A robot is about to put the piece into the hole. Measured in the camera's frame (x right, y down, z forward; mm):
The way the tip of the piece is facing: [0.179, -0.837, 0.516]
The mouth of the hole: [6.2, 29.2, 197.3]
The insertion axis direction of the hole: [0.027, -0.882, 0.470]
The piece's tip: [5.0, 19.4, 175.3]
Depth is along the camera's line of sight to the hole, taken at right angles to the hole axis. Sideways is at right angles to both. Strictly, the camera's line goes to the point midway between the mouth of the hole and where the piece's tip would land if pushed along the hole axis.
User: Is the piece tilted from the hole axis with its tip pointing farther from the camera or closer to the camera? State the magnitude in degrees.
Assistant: 4° farther

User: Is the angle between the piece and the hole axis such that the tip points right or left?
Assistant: right

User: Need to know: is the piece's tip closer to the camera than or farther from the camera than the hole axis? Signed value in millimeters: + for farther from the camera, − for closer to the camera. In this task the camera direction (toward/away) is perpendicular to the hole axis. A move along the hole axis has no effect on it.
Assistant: -24.1

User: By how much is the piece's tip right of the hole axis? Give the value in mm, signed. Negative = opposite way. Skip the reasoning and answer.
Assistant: -0.7
